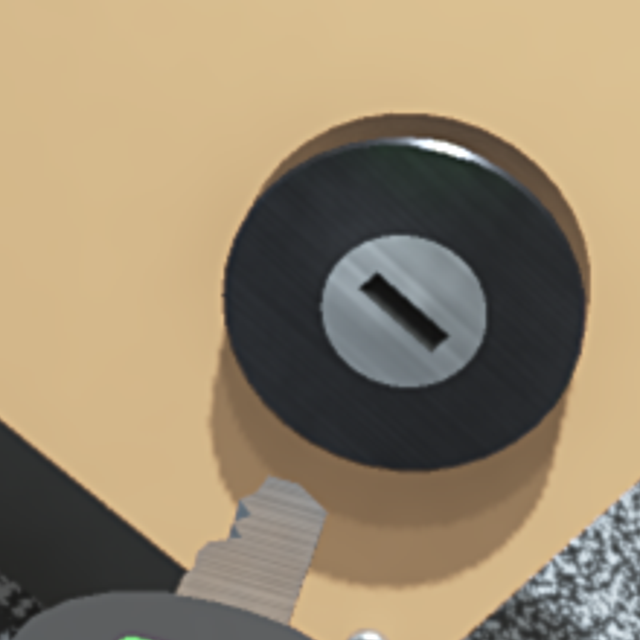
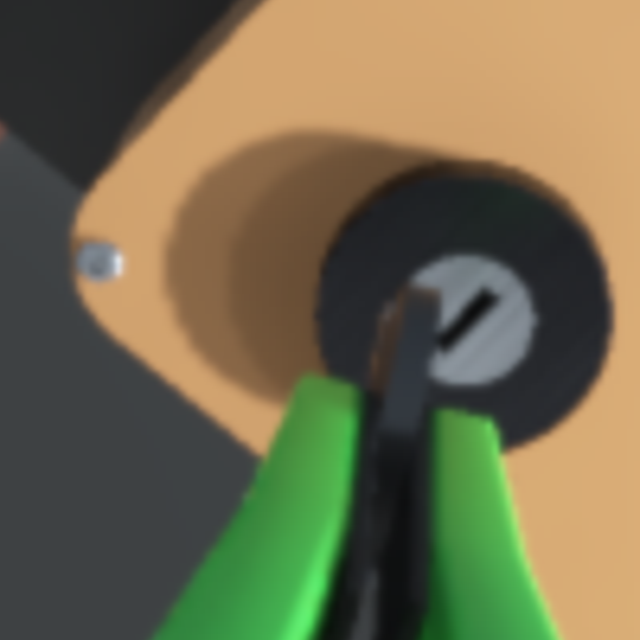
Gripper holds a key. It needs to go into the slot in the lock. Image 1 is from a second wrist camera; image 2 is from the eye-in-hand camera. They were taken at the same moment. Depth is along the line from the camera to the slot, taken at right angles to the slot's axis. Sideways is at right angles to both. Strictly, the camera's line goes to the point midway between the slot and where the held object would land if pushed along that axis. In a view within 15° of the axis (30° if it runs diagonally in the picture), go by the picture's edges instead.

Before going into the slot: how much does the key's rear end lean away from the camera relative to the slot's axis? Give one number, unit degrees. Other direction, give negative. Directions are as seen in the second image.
0

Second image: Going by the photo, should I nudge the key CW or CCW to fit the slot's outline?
Nudge it 27° CW.

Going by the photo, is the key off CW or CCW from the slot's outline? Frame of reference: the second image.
It's off 27° CCW.

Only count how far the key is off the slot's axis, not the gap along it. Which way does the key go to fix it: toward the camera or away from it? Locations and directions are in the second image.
Away from the camera, 6.8 mm.

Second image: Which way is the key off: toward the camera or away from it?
Toward the camera, 6.8 mm.
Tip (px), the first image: [280, 490]
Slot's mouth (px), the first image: [404, 312]
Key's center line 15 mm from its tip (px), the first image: [242, 586]
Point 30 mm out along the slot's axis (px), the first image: [349, 471]
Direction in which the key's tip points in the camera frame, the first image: [-0.03, -0.38, 0.93]
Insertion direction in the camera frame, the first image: [-0.03, -0.38, 0.93]
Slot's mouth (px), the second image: [465, 320]
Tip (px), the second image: [392, 314]
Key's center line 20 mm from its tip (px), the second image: [387, 385]
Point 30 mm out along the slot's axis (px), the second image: [469, 421]
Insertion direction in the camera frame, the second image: [-0.11, -0.30, 0.95]
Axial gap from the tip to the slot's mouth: 19.9 mm
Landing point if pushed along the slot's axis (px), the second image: [396, 256]
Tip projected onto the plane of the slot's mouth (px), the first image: [323, 384]
